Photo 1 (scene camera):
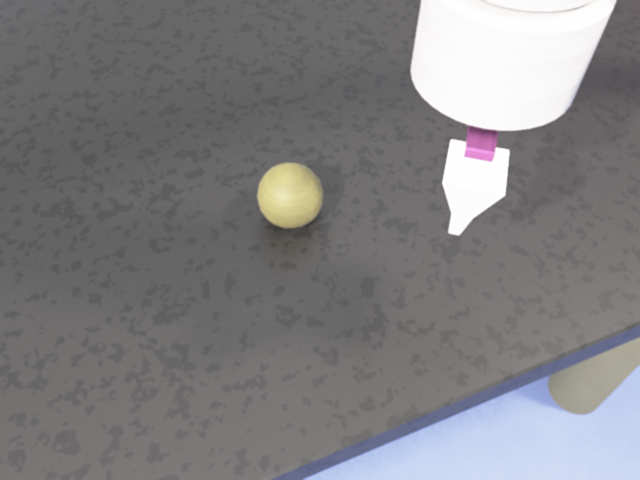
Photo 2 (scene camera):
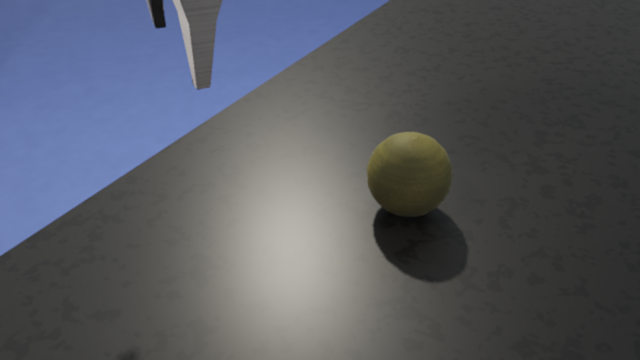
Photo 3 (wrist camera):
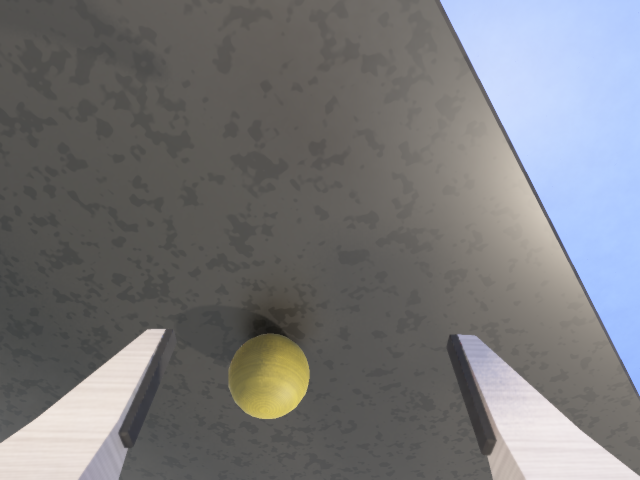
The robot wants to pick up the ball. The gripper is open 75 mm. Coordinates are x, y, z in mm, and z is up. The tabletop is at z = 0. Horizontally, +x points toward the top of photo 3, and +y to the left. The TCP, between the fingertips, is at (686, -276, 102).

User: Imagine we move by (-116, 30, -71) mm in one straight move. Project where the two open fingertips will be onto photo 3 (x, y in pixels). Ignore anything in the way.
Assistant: (200, 391) and (330, 393)

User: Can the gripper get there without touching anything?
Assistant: Yes.

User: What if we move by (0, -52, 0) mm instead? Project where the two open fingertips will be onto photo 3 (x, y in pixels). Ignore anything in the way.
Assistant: (363, 336) and (637, 341)
